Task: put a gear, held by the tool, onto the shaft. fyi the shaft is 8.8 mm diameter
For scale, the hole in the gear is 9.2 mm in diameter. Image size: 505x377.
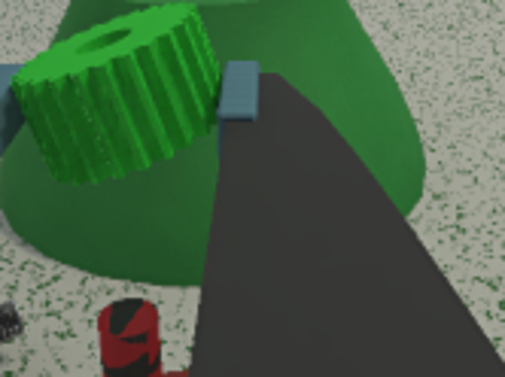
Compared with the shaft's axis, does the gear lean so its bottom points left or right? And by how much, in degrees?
17 deg right
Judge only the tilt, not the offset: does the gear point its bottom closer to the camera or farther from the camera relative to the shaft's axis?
closer
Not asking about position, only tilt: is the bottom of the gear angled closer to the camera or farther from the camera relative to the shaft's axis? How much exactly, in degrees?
6 deg closer
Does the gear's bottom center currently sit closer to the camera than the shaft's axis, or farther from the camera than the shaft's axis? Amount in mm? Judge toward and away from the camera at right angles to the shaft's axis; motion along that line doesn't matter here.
14 mm farther
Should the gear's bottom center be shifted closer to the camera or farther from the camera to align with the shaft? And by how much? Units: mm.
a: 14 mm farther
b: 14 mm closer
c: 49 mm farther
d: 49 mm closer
b
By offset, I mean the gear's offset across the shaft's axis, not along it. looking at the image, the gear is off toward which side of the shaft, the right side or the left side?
the right side
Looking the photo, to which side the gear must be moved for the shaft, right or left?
Left
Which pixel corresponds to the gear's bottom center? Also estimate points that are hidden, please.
(142, 134)
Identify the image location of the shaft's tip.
(128, 316)
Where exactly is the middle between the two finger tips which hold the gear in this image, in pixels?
(128, 86)
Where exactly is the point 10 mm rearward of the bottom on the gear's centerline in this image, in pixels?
(118, 76)
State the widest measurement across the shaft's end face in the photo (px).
62
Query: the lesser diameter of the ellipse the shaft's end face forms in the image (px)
38
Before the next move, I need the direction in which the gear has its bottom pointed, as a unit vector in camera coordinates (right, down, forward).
[0.33, 0.91, 0.24]
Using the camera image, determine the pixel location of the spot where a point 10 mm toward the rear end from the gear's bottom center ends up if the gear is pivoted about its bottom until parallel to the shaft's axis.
(138, 74)
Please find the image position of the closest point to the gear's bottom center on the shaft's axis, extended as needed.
(117, 181)
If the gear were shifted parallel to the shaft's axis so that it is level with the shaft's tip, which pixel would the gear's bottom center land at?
(150, 257)
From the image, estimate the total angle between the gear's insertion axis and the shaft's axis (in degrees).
19
